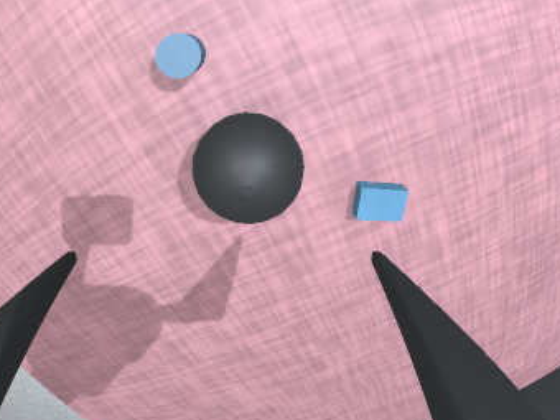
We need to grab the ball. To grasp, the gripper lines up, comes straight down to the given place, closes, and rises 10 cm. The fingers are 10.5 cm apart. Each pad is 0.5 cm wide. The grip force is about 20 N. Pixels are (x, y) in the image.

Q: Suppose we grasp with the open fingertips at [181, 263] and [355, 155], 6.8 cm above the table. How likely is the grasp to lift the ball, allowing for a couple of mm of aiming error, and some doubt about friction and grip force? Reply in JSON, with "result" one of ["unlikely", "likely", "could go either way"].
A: {"result": "unlikely"}
